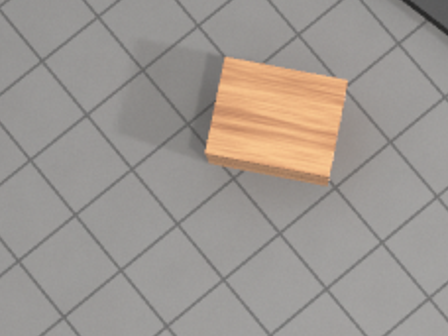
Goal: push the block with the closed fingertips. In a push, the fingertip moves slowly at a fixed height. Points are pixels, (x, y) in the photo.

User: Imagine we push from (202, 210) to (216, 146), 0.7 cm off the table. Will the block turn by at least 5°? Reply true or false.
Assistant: true
